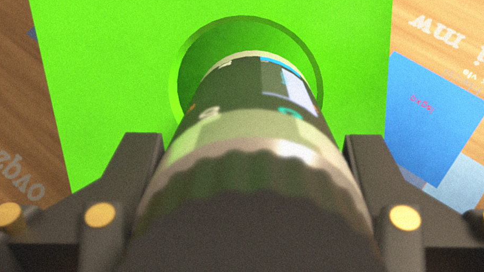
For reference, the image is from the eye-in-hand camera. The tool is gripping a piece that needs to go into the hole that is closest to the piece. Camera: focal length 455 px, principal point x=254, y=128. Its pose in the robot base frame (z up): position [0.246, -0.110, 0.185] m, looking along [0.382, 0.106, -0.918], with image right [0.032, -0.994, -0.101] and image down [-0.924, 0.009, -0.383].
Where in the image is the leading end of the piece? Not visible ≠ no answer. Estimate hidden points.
x=253, y=108

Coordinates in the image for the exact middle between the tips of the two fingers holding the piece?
x=253, y=170

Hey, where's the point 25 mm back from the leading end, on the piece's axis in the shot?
x=253, y=135

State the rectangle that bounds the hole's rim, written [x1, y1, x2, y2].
[174, 22, 316, 158]

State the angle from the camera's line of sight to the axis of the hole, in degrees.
19

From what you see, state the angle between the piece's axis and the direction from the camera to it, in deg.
16

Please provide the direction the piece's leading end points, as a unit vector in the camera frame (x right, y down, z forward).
[0.00, -0.32, 0.95]

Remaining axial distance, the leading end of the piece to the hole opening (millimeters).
5 mm

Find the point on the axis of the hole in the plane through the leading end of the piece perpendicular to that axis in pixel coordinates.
x=242, y=99

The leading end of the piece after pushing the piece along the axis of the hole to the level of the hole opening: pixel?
x=255, y=102

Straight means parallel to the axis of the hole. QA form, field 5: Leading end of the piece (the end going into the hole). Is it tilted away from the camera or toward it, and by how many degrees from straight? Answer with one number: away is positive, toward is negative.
5°

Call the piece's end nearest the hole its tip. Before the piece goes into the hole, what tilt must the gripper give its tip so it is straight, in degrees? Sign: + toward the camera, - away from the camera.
+5°

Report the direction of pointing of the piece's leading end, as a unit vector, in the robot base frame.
[0.66, 0.10, -0.75]

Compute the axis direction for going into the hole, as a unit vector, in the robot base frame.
[0.70, 0.00, -0.72]

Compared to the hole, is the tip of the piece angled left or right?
Left.

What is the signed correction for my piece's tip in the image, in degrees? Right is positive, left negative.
4°

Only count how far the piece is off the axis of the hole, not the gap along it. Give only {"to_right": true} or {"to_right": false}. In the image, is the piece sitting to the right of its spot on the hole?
{"to_right": true}

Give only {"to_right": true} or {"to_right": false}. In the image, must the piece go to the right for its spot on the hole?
{"to_right": false}

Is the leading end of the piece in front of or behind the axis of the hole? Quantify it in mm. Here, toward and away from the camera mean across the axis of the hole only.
1 mm behind

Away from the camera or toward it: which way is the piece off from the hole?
away
